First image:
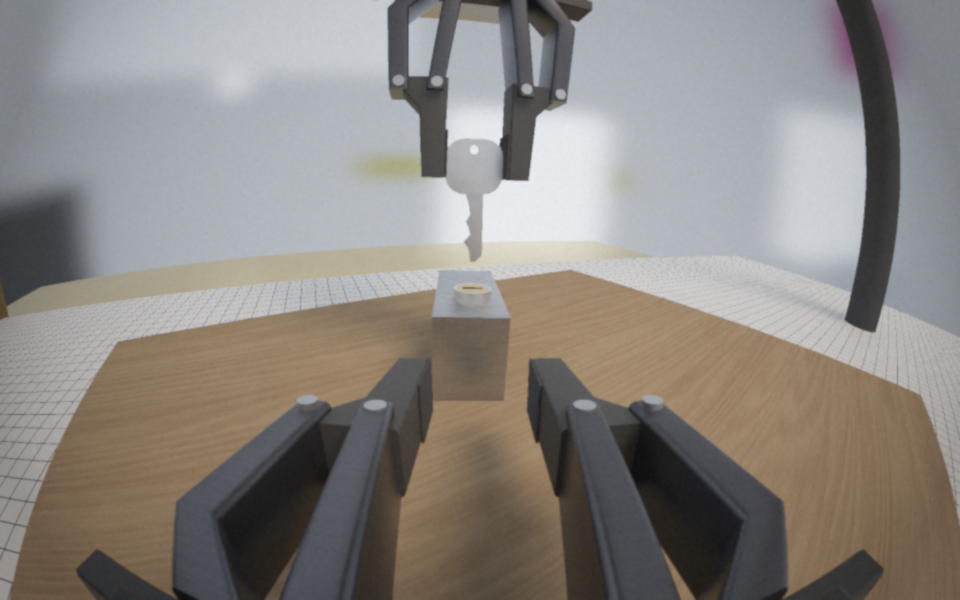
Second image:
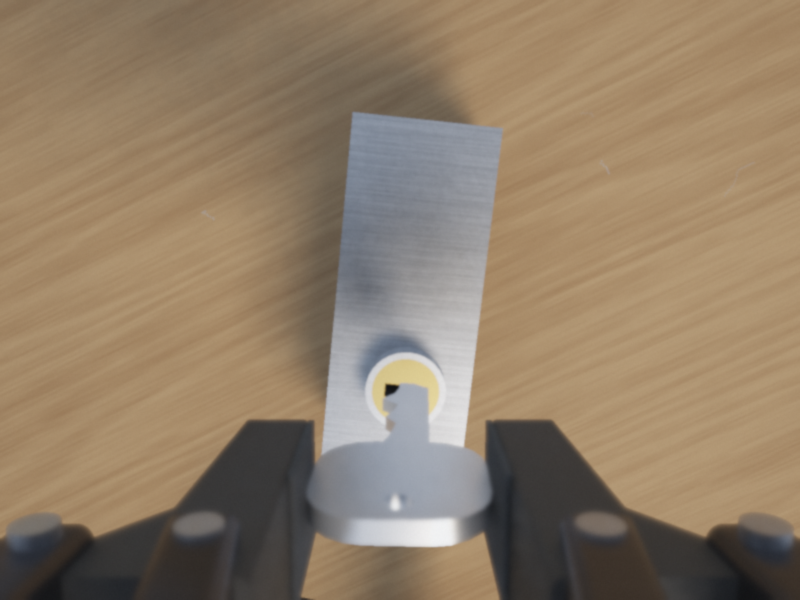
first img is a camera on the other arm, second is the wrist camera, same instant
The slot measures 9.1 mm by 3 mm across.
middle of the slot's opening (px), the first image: (472, 288)
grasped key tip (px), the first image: (472, 261)
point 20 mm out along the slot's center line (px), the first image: (474, 244)
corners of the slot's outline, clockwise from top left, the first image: (462, 287), (482, 287), (482, 289), (462, 288)
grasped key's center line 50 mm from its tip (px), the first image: (474, 149)
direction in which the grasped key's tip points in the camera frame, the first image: [-0.02, 0.94, 0.35]
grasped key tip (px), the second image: (406, 388)
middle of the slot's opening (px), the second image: (405, 391)
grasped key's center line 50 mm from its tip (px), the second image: (398, 513)
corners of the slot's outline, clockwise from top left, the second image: (385, 383), (427, 387), (426, 400), (383, 396)
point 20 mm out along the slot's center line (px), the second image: (406, 423)
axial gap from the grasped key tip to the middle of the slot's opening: 11.6 mm
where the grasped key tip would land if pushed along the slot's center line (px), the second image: (406, 373)
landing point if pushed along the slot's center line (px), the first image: (471, 285)
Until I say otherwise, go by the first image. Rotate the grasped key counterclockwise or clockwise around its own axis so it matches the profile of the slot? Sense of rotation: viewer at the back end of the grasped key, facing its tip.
clockwise
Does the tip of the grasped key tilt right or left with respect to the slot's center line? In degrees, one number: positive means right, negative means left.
+1
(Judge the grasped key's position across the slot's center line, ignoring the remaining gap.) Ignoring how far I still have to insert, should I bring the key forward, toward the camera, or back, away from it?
I should bring it forward.
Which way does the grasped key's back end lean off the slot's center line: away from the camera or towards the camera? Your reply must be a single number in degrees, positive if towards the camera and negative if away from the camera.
+3
